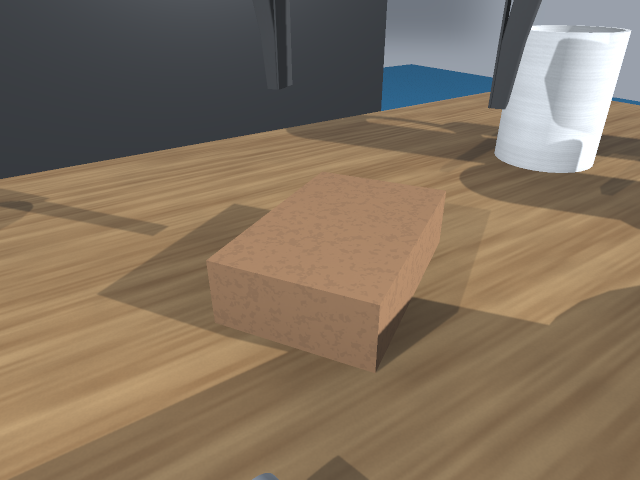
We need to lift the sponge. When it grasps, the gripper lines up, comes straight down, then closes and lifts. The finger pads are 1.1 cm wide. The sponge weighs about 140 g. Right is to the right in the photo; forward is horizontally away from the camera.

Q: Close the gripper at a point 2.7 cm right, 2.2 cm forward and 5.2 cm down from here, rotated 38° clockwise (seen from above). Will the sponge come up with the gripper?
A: No
